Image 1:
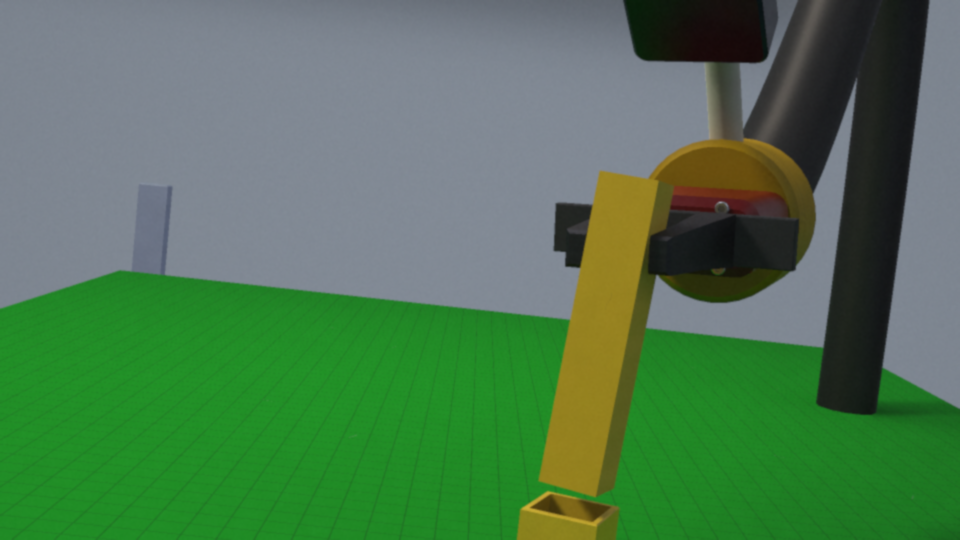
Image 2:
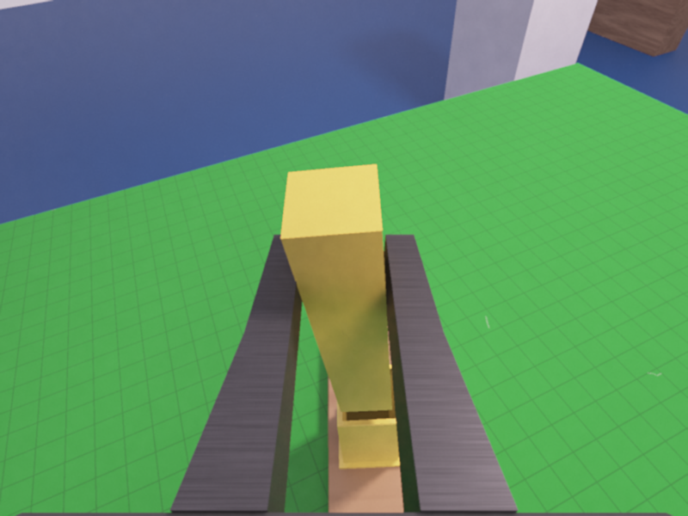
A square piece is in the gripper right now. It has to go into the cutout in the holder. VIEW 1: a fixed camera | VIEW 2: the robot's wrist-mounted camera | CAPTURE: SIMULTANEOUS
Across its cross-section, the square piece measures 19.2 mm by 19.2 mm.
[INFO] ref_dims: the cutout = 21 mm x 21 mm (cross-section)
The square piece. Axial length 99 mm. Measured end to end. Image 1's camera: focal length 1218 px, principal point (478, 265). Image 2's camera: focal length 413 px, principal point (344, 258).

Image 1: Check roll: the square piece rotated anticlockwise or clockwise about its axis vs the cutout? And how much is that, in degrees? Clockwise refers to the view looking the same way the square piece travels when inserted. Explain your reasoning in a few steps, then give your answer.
Across its bottom, its midline runs from (548, 476) to (605, 492)
Matched to the cutout, that would run from (548, 477) to (605, 492)
So it's rolled about 1° clockwise
Answer: 1° clockwise
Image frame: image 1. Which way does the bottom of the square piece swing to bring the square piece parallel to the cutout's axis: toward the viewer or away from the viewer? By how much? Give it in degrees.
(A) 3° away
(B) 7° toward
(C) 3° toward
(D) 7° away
A
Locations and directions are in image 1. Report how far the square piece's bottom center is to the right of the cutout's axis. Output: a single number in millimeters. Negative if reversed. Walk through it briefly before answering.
Bottom at (576, 484), cutout at (571, 507)
Gap along the axis ≈ 7.6 mm
Pushed straight in, it lands at (573, 507)
Its miss has a component of 3.0 px to the right
Scale that way ≈ 3.14 px/mm
Offset = 3.0 / 3.14 = 1.0 mm
Answer: 1.0
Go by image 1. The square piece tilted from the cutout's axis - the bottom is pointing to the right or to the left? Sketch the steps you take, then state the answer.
Bottom at (576, 484)
50 mm back along its center line: (607, 331)
If it were straight, that would be at (595, 330)
The difference has a component of 11.9 px to the right
At about 3.18 px/mm, that's 11.9 / 3.18 = 3.7 mm
Its rear end leans asin(3.7 / 50) = 4° that way, so its bottom points to the left
Answer: left
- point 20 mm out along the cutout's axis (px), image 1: (578, 446)
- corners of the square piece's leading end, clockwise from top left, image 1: (538, 480), (558, 473), (613, 488), (595, 497)
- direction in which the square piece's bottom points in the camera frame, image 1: [-0.19, 0.98, 0.05]
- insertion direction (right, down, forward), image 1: [-0.11, 0.99, 0.09]
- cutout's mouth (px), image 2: (367, 393)
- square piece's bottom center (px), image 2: (365, 385)
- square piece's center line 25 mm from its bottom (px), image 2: (360, 358)
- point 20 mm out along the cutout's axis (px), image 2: (367, 370)
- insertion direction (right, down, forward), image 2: [0.05, 0.68, 0.73]
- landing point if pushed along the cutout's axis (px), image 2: (365, 394)
